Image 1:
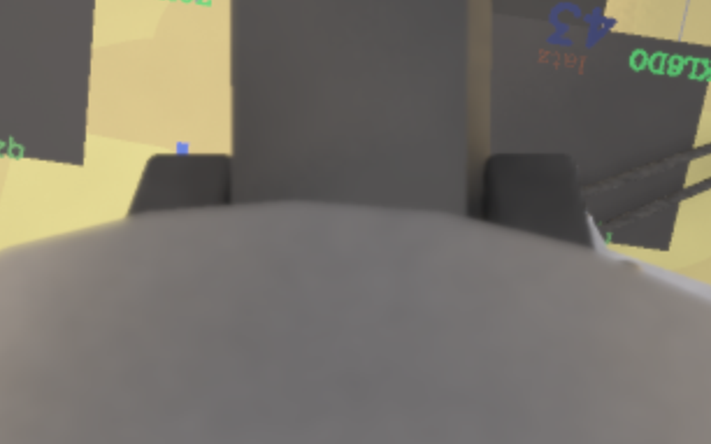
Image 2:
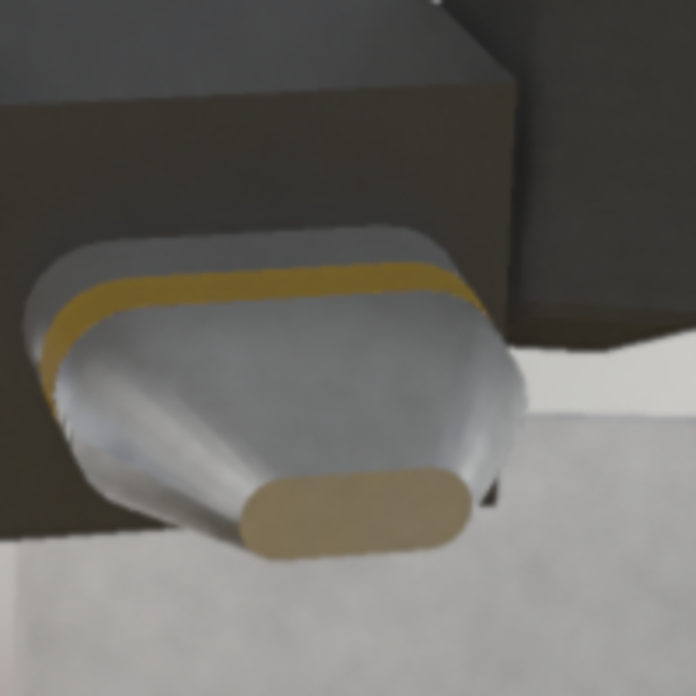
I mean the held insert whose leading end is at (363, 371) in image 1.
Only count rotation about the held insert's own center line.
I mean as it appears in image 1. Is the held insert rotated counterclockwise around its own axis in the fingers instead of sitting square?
no
